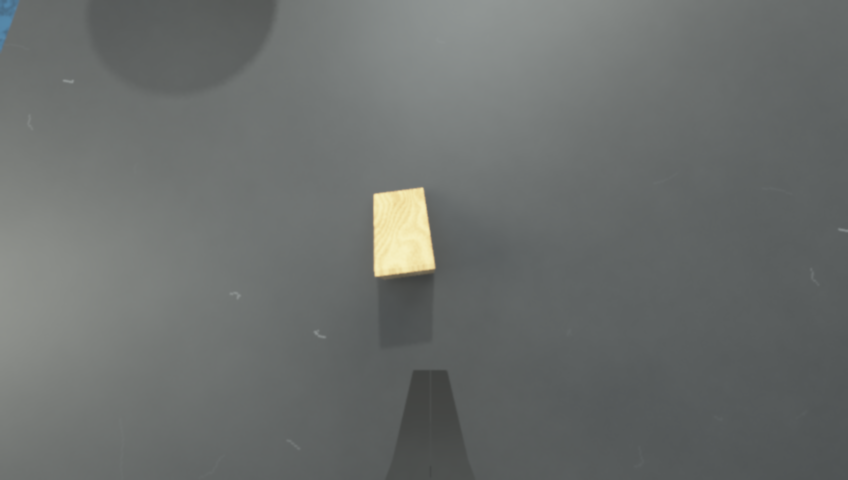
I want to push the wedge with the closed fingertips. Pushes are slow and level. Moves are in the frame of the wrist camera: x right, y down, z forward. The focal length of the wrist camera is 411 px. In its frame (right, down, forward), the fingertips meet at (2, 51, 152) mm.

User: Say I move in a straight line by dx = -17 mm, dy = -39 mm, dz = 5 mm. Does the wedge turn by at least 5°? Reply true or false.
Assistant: true

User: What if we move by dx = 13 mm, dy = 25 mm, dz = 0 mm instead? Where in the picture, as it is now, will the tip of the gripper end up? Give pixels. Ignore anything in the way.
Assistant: (463, 443)

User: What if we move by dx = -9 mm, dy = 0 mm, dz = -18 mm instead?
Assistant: (404, 395)

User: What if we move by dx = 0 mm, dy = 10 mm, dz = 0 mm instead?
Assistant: (430, 404)
